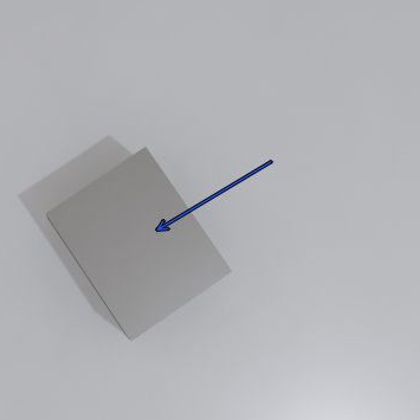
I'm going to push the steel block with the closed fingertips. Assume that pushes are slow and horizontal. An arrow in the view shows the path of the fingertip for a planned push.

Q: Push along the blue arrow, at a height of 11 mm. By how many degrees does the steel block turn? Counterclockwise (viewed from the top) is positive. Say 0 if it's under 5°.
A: 0
